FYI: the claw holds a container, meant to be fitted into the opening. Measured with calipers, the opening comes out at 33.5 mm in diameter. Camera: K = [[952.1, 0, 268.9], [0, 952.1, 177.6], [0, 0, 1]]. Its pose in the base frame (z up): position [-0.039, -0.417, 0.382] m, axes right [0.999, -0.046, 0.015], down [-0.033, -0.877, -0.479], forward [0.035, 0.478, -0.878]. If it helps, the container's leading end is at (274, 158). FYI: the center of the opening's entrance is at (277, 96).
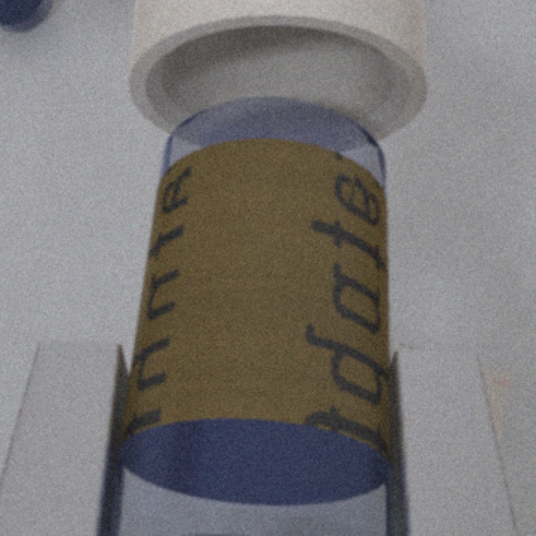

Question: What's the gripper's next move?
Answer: Swing the container's tail end 2° to the right and 11° away from the viewer, pivoting on its leading end. Shift the container 5.6 mm toward the viewer. Then push it straight in.
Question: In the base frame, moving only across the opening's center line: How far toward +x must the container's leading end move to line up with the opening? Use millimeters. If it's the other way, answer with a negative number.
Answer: 0.2
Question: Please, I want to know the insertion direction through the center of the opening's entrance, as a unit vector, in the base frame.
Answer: [0.06, 0.99, 0.10]
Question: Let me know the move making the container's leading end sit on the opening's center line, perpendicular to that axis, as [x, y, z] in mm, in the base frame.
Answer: [0.2, -0.6, 5.6]
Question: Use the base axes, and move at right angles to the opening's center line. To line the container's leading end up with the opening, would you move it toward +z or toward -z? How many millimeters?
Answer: +z, 5.6 mm
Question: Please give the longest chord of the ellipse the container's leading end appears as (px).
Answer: 194 px
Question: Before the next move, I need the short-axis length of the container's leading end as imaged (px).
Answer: 112 px
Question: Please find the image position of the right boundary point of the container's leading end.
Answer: (371, 163)
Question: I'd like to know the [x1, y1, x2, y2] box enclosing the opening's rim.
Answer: [159, 34, 396, 146]
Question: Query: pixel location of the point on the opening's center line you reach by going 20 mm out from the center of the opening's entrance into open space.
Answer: (275, 229)
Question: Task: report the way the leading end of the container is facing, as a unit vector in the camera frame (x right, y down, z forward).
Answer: [0.06, -0.82, 0.56]
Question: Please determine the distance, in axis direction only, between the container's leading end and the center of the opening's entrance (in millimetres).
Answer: 7.1 mm
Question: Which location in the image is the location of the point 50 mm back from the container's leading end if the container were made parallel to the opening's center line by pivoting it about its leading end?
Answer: (267, 525)
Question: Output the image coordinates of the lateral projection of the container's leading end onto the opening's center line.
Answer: (277, 141)
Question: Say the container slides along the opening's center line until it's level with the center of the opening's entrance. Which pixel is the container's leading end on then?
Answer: (275, 114)
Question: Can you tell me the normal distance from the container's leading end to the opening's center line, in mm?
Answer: 5.6 mm
